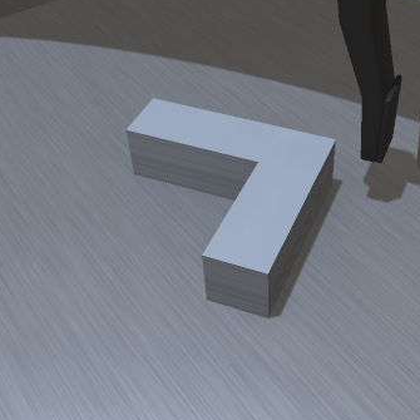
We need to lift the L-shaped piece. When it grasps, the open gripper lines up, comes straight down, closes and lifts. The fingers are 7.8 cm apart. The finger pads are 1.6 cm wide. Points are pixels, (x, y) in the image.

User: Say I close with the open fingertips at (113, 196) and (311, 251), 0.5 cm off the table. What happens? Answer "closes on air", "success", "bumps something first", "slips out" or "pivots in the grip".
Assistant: success
